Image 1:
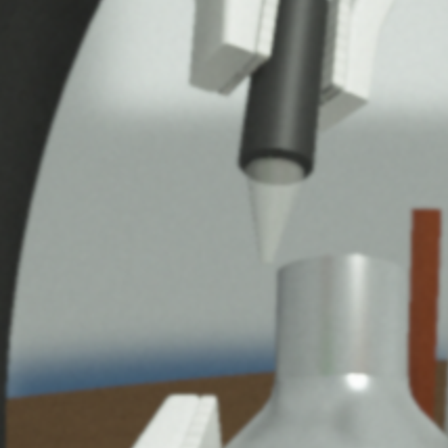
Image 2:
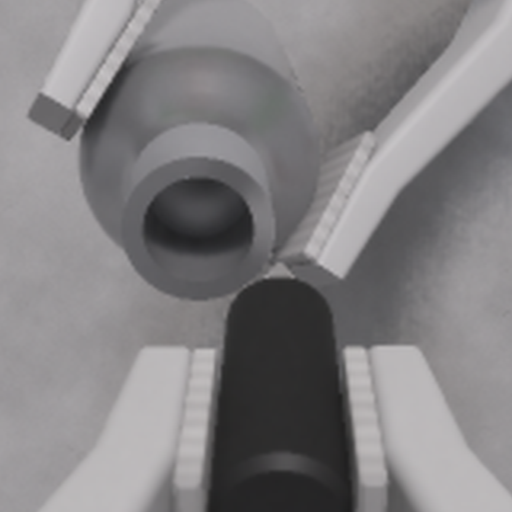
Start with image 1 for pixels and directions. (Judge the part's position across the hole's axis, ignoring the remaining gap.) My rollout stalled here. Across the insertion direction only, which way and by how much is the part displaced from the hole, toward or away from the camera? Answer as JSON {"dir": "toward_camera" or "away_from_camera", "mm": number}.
{"dir": "toward_camera", "mm": 1.1}

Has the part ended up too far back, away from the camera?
No

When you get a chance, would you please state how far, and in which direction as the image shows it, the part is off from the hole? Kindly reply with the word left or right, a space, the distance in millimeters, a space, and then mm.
left 11.6 mm

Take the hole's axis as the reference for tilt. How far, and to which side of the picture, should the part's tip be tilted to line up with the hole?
3° to the right

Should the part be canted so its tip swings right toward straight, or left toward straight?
Right

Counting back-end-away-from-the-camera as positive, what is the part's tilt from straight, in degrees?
2 degrees

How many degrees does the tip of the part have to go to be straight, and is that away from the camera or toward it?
2°, away from the camera

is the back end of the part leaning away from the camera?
yes
